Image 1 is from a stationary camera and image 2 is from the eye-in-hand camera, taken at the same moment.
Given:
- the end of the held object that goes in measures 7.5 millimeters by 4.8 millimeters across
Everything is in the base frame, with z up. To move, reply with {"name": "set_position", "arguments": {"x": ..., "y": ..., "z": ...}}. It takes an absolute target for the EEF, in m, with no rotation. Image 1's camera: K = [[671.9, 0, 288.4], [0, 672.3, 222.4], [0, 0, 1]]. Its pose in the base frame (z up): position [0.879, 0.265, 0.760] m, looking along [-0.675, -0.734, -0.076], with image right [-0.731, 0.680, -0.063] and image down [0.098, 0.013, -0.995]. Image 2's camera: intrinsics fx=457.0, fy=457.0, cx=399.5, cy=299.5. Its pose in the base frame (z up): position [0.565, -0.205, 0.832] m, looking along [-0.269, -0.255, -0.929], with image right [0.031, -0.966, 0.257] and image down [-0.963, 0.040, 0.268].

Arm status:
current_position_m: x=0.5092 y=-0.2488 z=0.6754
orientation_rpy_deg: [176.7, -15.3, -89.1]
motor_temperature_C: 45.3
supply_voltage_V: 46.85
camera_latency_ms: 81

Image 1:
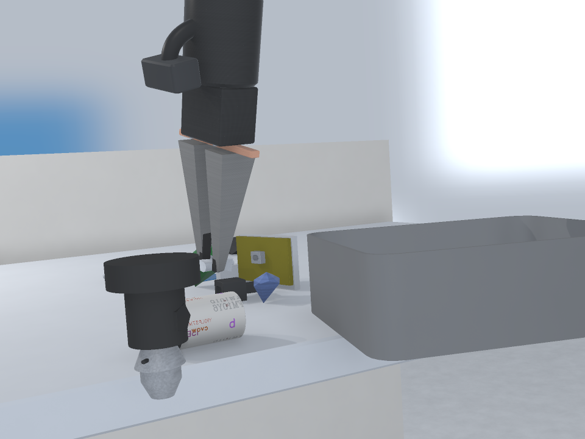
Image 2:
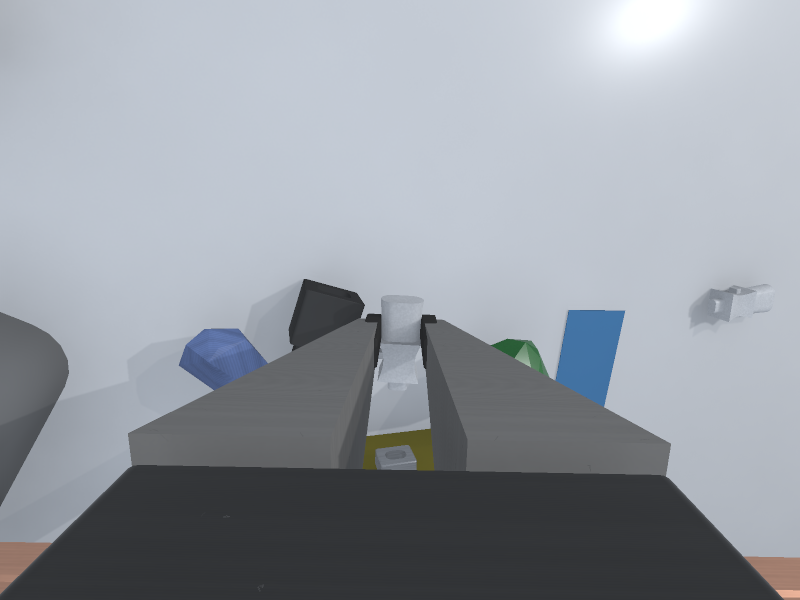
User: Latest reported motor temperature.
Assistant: 45.3 C

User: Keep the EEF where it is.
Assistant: {"name": "set_position", "arguments": {"x": 0.5092, "y": -0.2488, "z": 0.6754}}
